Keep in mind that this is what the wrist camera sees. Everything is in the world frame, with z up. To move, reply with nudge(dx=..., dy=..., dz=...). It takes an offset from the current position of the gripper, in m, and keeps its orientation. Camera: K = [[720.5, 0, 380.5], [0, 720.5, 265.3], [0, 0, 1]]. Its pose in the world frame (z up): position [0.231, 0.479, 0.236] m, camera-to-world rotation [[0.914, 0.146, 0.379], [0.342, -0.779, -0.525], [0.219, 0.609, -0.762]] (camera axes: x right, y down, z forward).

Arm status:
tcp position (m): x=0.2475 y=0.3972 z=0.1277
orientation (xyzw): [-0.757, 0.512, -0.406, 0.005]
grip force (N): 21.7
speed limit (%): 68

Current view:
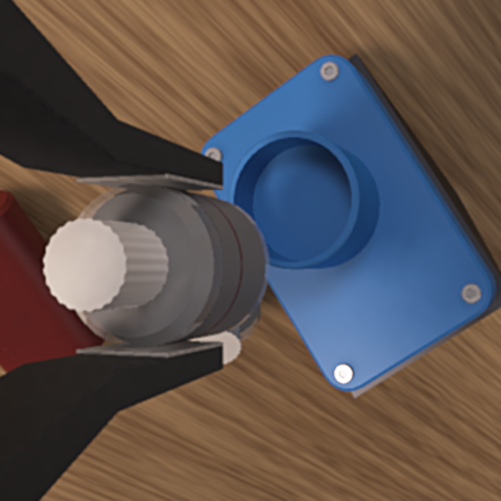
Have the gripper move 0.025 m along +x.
nudge(dx=0.0250, dy=0.0000, dz=0.0000)
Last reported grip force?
21.7 N
